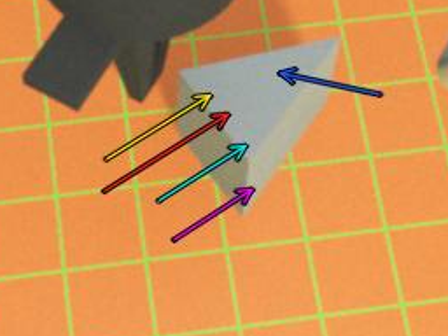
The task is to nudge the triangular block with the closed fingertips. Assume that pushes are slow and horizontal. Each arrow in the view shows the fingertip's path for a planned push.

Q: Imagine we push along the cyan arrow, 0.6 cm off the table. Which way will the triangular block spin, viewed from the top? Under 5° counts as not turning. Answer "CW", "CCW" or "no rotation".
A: no rotation
